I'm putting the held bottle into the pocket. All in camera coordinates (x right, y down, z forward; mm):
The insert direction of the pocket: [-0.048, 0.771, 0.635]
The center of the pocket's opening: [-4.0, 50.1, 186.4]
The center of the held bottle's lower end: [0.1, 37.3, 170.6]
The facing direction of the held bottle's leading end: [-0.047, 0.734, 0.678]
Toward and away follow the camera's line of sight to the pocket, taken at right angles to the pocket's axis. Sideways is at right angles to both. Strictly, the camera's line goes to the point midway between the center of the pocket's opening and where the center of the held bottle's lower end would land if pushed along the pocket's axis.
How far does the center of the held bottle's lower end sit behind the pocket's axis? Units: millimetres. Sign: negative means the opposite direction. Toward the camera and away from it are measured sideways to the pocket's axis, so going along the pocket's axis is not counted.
-3.9

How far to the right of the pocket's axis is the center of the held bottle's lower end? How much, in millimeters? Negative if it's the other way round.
3.3

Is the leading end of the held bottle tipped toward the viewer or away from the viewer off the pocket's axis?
away
